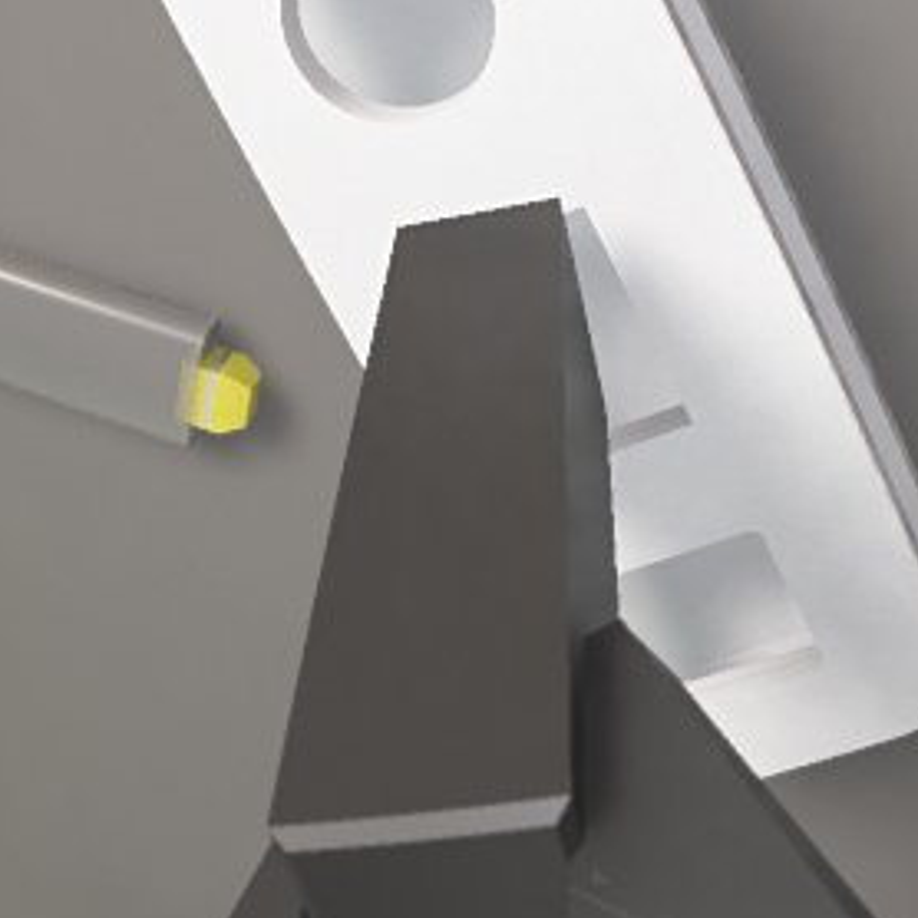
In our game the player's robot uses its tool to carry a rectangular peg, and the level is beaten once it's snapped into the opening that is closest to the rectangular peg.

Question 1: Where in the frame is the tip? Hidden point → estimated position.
[504, 316]
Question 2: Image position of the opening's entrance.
[558, 349]
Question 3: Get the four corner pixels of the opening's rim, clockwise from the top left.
[422, 271], [583, 205], [693, 423], [536, 479]
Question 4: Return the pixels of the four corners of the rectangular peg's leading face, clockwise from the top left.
[409, 229], [552, 203], [595, 398], [461, 420]
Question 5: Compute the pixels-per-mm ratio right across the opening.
7.7
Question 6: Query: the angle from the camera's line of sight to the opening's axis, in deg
27 degrees
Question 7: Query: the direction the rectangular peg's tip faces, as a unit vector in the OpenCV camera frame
[0.02, -0.37, 0.93]
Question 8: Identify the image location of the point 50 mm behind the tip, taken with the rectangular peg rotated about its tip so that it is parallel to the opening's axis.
[409, 541]
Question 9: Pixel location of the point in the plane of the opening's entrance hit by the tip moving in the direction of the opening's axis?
[518, 285]
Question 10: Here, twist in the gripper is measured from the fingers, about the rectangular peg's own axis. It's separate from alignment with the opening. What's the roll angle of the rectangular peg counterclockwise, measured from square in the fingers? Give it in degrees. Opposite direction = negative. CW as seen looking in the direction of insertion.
-26
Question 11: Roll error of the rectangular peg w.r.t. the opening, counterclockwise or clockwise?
clockwise
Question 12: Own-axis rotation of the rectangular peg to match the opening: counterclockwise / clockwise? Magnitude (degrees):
counterclockwise, 15 degrees
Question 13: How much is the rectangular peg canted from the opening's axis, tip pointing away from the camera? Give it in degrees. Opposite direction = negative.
0
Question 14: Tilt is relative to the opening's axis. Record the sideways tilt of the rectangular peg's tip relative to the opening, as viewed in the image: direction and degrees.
Left, 9°
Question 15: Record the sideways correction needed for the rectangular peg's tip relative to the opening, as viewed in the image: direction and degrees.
Right, 9°
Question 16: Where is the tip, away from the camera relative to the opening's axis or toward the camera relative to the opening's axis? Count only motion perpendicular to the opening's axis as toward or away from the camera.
toward
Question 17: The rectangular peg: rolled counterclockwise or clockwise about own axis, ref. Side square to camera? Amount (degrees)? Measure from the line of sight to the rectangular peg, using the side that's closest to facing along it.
counterclockwise, 15 degrees
